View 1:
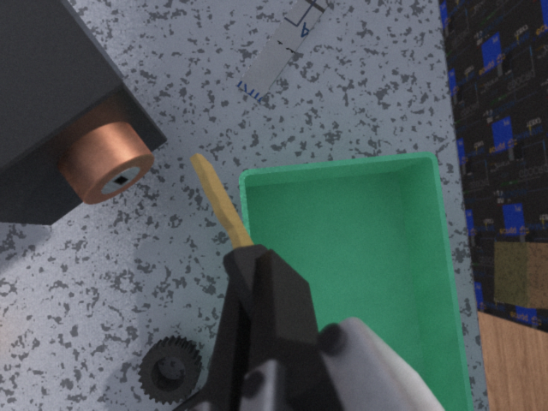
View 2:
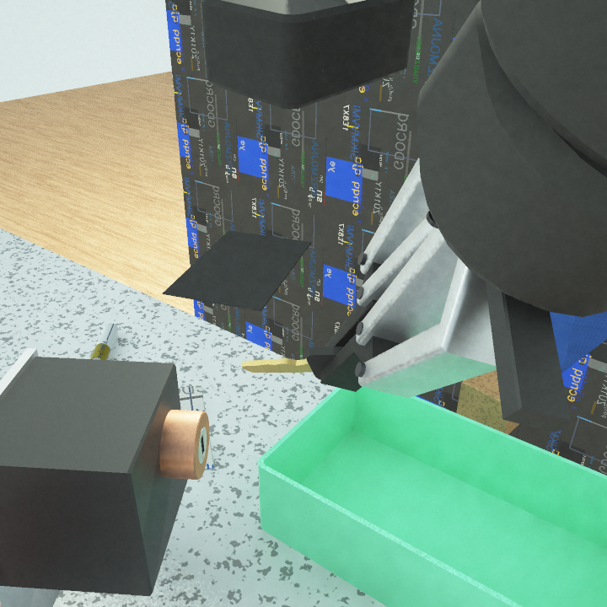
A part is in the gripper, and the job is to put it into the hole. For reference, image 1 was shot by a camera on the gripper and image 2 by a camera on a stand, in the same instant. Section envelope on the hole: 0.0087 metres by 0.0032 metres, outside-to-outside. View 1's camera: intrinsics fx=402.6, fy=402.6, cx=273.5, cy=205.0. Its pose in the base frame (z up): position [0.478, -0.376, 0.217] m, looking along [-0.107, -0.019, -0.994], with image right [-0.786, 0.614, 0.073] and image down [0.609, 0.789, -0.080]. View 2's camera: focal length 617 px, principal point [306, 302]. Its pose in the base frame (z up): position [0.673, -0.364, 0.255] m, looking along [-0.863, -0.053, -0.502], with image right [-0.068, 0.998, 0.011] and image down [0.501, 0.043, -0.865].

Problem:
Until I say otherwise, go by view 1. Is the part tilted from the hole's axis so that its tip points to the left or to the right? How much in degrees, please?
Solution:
11 degrees right
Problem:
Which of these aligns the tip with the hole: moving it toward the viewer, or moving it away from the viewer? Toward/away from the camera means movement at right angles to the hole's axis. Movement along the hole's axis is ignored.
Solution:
away
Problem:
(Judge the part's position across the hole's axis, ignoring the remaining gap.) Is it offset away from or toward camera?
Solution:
Toward
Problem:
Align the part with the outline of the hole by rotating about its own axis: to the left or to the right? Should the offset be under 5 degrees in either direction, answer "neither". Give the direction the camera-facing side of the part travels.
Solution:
right
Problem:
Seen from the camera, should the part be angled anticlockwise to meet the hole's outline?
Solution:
No
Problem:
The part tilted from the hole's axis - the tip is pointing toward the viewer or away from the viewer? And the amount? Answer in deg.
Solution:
10 degrees away
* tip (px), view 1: [195, 156]
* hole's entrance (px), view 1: [121, 180]
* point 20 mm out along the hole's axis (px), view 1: [159, 230]
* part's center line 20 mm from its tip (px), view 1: [228, 220]
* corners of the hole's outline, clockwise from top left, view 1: [112, 181], [121, 175], [129, 179], [121, 185]
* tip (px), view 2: [243, 365]
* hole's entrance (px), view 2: [202, 445]
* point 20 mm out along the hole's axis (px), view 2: [253, 448]
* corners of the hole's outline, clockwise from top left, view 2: [202, 433], [204, 450], [202, 456], [200, 439]
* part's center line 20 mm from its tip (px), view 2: [290, 364]
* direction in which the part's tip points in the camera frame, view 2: [-0.95, 0.04, 0.29]
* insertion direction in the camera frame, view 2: [-1.00, -0.04, 0.05]
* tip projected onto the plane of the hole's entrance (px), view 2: [210, 363]
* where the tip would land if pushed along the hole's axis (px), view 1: [165, 117]
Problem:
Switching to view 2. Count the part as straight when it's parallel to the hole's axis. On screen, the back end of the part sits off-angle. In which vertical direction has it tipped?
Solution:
Up
